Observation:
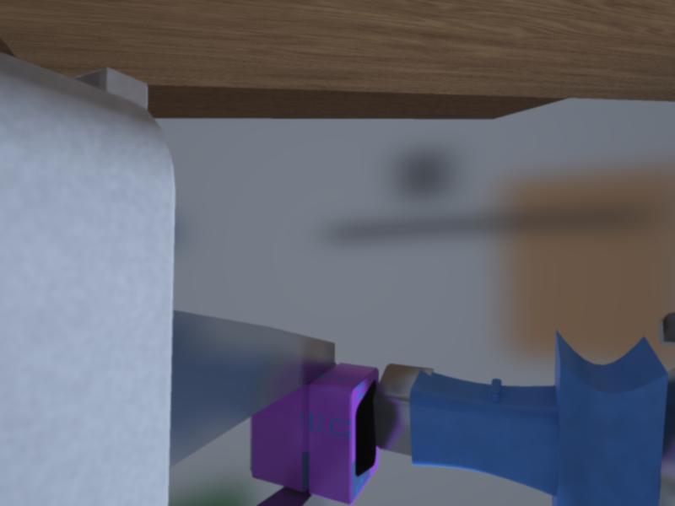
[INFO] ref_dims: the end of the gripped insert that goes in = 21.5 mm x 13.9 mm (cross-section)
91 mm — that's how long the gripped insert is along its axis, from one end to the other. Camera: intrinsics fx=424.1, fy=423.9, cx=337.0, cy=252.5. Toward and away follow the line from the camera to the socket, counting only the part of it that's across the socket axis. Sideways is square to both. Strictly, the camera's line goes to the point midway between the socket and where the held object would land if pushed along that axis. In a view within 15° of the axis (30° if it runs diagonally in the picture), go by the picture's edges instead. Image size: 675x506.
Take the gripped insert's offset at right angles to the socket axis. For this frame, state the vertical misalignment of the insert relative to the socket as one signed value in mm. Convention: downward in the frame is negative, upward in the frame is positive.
+5.9 mm
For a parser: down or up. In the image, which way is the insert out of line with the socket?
up
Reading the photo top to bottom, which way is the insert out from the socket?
Toward the top
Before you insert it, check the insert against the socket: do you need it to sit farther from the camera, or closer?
Closer
